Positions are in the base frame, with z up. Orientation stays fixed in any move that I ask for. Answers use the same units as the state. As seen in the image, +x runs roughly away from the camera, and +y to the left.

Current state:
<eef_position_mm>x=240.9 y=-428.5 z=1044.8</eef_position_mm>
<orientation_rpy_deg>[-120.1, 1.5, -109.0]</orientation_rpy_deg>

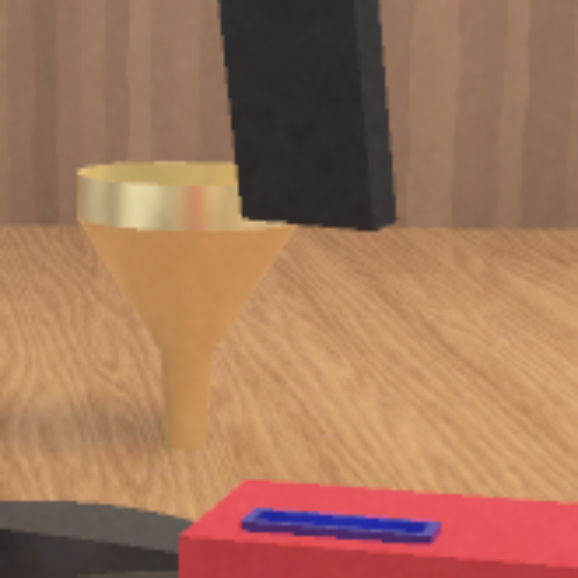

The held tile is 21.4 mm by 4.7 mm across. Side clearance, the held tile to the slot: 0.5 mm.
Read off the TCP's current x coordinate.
240.9
